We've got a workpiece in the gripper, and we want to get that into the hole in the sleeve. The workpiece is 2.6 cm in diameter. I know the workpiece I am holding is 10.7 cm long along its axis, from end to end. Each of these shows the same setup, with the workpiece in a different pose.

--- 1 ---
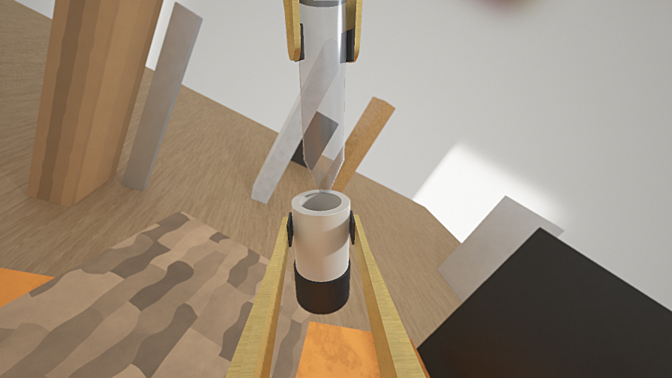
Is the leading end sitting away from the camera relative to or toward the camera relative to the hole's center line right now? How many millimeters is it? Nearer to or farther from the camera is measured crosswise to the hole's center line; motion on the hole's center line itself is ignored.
Away, 11.7 mm
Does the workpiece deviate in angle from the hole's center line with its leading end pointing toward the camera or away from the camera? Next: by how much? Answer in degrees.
0°
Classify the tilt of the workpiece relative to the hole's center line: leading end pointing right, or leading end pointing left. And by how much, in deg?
0°
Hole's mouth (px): (320, 200)
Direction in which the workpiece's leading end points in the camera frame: [0.00, 0.92, 0.40]

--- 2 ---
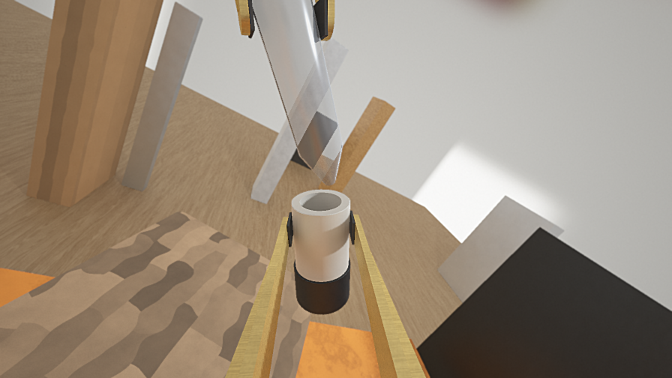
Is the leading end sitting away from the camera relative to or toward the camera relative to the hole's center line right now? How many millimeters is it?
Away, 1.8 mm
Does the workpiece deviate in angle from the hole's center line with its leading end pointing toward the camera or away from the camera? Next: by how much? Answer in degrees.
Away, 9°
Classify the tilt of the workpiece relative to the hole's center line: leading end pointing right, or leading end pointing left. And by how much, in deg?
Right, 13°
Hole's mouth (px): (320, 200)
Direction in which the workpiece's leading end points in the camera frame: [0.21, 0.82, 0.53]

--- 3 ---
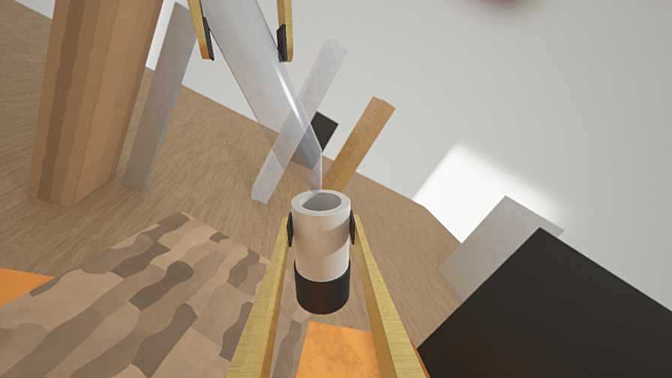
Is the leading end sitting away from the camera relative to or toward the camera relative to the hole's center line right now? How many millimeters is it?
Away, 3.8 mm
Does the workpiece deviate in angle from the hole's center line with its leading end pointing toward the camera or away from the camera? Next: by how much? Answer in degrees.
Away, 2°
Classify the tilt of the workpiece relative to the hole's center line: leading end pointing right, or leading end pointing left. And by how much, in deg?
Right, 22°
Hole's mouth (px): (320, 200)
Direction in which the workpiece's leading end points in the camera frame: [0.36, 0.83, 0.43]

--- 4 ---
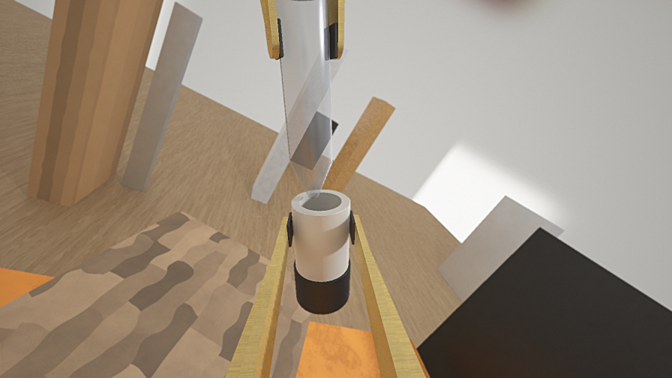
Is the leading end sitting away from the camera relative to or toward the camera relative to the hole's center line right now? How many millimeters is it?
Away, 4.3 mm
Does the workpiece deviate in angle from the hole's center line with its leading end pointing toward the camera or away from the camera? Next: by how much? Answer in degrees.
0°
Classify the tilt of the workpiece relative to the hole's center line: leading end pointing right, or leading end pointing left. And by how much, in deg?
Right, 1°
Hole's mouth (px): (320, 200)
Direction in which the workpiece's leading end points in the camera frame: [0.02, 0.92, 0.40]

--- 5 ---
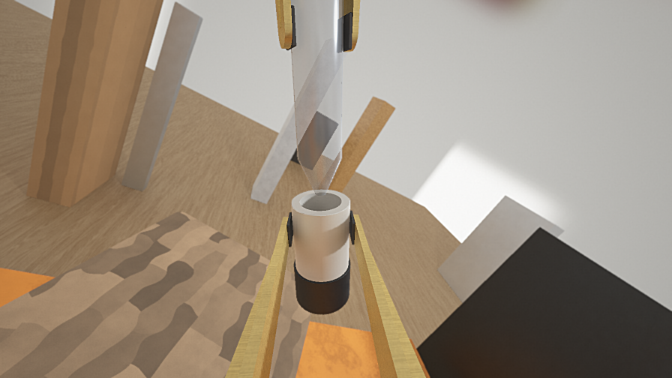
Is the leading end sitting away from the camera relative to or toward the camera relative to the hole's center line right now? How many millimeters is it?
0.0 mm
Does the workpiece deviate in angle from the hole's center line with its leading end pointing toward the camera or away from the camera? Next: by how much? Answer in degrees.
0°
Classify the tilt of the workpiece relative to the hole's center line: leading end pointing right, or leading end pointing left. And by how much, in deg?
0°
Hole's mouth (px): (320, 200)
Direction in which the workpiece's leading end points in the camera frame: [0.00, 0.92, 0.40]

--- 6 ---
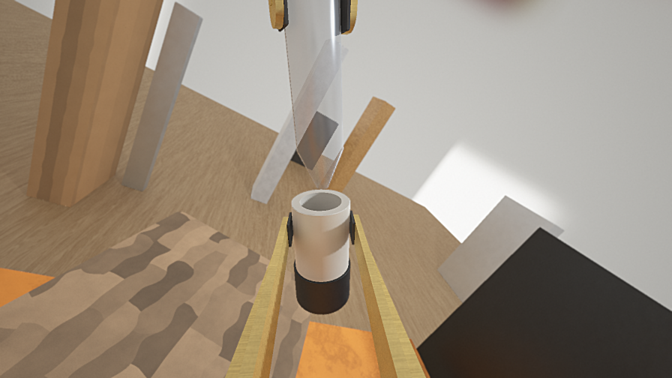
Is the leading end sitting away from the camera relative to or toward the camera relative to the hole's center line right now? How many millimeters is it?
Toward, 5.8 mm
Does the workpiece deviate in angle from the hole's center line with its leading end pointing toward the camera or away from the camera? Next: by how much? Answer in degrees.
Away, 1°
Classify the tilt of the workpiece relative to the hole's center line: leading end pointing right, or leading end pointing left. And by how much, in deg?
Right, 2°
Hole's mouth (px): (320, 200)
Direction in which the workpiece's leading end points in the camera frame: [0.03, 0.91, 0.41]

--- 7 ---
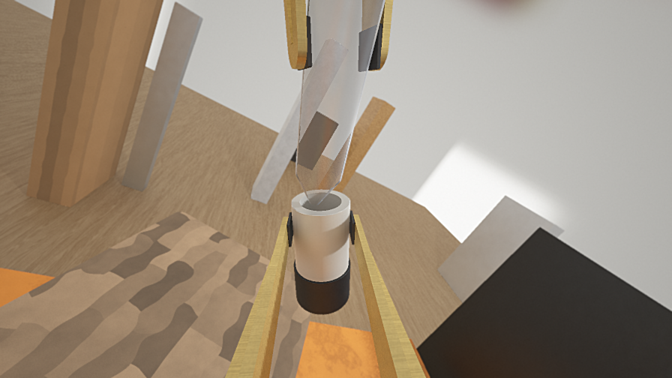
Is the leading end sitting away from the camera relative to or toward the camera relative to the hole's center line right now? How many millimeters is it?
Toward, 3.5 mm
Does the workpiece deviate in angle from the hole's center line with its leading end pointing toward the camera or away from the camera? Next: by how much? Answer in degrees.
Away, 21°
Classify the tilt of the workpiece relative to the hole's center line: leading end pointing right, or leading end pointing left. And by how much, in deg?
Left, 8°
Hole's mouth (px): (320, 200)
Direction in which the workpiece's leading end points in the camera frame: [-0.17, 0.72, 0.67]

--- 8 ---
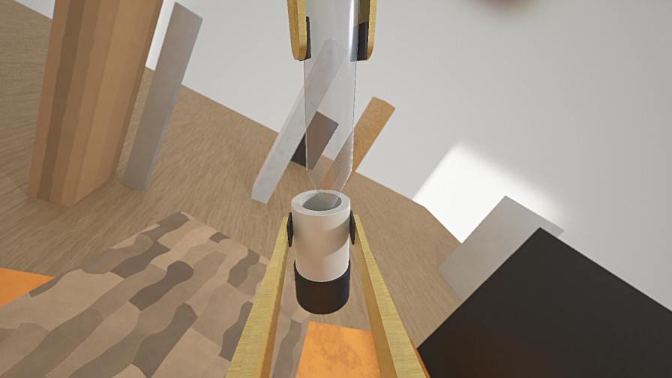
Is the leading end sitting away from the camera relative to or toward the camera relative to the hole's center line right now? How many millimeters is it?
Toward, 7.1 mm
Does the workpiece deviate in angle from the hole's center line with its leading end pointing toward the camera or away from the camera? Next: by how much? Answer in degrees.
Toward, 1°
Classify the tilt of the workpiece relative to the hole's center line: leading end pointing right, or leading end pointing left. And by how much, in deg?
Left, 1°
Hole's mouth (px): (320, 200)
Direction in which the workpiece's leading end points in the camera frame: [-0.02, 0.92, 0.39]
